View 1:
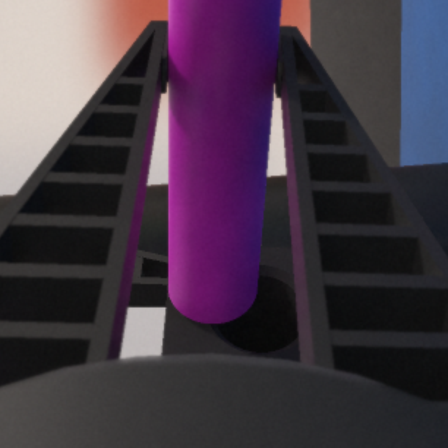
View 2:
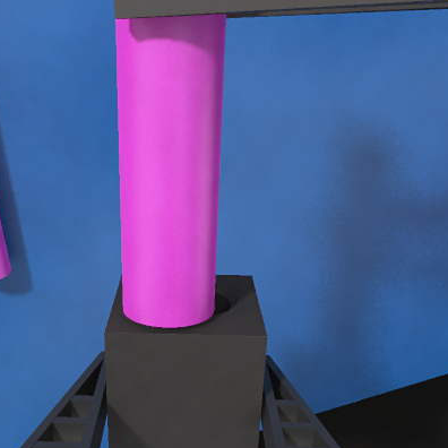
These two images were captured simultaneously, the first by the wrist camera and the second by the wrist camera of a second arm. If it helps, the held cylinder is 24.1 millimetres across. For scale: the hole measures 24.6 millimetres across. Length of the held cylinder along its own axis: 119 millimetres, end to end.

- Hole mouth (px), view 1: [260, 307]
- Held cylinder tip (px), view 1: [212, 285]
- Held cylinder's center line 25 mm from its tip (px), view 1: [215, 219]
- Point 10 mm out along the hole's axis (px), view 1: [262, 282]
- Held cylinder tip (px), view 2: [168, 308]
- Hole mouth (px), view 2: [188, 297]
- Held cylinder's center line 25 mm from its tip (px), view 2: [169, 215]
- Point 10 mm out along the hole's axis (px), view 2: [189, 263]
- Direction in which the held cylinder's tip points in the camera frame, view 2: [-0.02, 0.90, 0.43]
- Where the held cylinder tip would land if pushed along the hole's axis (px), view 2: [168, 314]
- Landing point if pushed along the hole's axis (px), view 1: [212, 290]

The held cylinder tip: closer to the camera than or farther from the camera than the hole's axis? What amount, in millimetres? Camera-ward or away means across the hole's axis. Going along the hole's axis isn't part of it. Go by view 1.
4.6 mm farther

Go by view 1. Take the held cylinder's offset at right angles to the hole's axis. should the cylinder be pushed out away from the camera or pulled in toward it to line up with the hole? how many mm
pulled in toward the camera, 4.6 mm

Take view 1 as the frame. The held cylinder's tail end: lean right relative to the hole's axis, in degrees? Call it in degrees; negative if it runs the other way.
0.1

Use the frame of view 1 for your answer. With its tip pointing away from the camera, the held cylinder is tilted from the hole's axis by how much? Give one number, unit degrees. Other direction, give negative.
-0.2

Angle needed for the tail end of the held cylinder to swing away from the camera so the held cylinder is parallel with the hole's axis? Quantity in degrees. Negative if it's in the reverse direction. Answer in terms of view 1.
-0.2

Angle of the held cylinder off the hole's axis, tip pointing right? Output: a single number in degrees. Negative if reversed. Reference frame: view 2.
0.2
